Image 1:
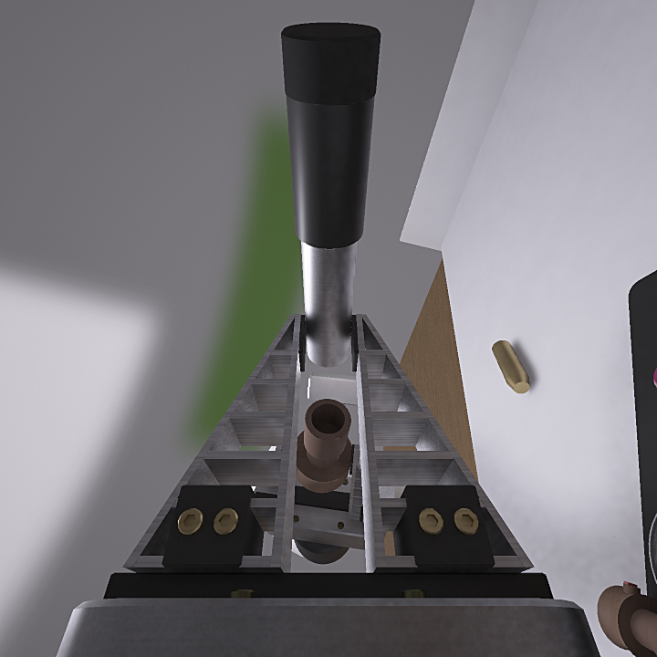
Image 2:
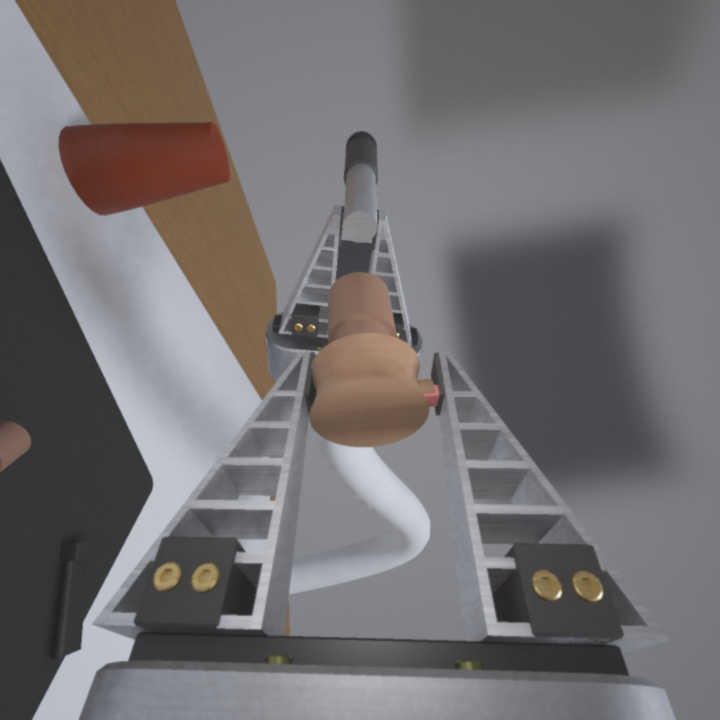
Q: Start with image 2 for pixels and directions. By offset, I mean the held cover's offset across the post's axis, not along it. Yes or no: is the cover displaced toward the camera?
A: Yes
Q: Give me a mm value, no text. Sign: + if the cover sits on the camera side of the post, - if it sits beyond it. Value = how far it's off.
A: 2.0
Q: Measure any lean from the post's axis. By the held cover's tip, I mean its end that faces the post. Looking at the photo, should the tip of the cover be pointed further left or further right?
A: It should be pointed further right.
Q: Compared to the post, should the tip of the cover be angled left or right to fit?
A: Right.
